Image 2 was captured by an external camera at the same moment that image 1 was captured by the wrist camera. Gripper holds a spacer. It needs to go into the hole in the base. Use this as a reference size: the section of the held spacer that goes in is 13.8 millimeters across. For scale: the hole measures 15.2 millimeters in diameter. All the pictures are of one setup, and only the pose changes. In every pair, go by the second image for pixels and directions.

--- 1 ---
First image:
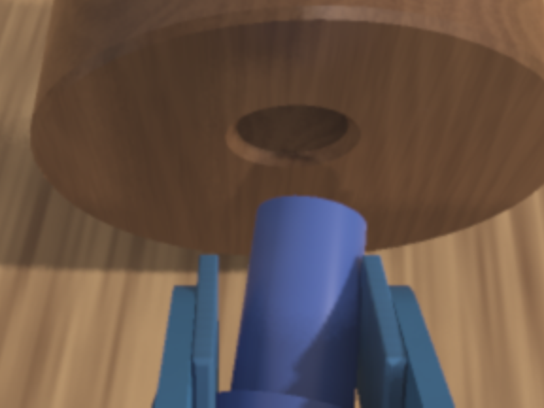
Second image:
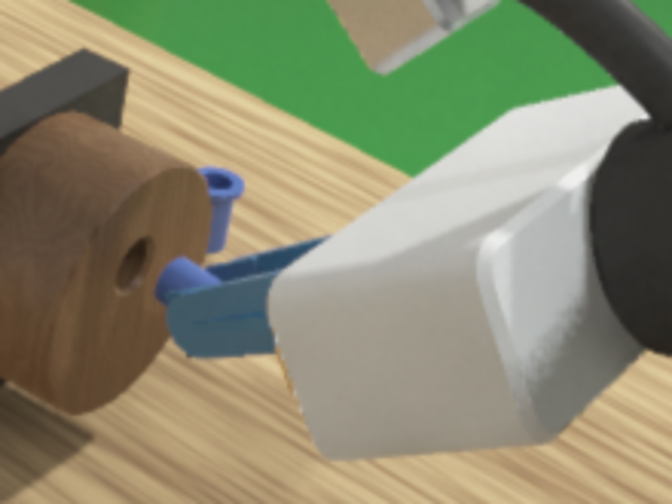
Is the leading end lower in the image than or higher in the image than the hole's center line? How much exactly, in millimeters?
higher, 1.2 mm
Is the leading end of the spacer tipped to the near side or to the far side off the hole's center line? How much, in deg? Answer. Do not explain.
far side, 7.7 degrees
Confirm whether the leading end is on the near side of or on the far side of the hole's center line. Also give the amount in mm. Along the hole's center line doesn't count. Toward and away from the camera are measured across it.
far side, 1.4 mm
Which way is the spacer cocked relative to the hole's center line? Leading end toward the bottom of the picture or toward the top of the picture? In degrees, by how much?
up, 5.0 degrees

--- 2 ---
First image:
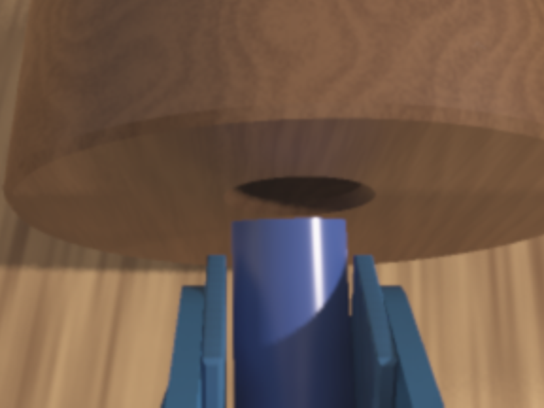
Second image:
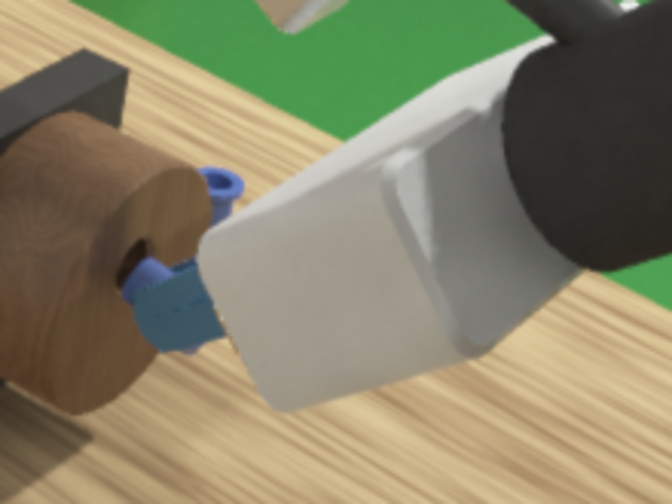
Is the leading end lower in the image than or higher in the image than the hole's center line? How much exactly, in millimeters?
lower, 2.7 mm
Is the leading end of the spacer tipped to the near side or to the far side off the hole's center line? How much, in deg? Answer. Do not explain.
near side, 6.5 degrees
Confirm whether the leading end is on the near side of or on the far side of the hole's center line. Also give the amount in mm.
far side, 0.4 mm
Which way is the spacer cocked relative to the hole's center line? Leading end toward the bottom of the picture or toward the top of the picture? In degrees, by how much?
up, 8.0 degrees
